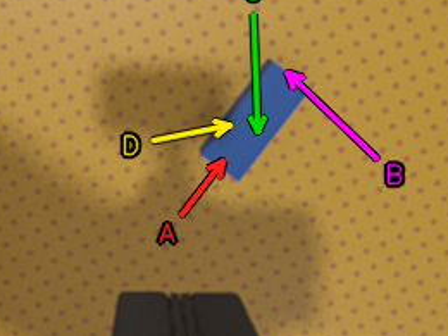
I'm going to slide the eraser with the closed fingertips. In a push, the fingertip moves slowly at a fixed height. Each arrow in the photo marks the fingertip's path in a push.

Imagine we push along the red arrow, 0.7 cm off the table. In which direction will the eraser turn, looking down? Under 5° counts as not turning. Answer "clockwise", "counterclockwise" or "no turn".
no turn
